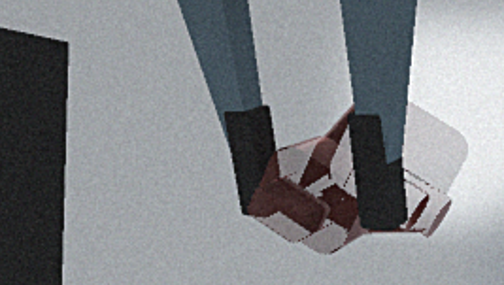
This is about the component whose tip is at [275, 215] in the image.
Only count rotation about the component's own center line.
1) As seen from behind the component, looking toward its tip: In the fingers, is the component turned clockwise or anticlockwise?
Anticlockwise

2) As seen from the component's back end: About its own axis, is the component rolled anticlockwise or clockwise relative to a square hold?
Anticlockwise
